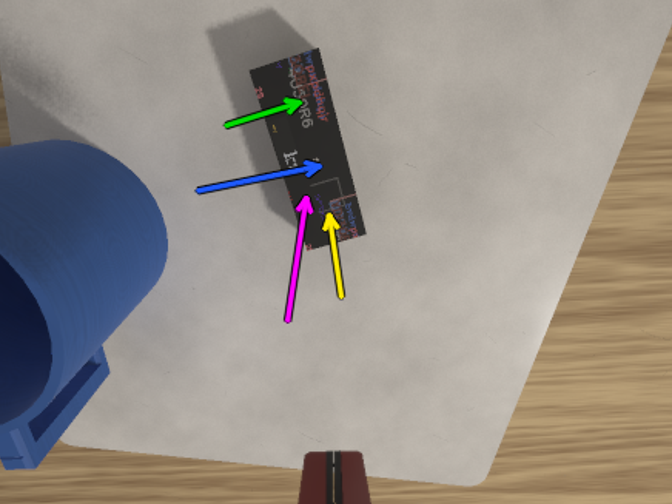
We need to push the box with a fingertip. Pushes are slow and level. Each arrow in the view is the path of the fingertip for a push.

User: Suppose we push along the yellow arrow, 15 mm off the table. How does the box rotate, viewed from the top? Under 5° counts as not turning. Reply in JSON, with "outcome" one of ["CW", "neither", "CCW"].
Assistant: {"outcome": "neither"}
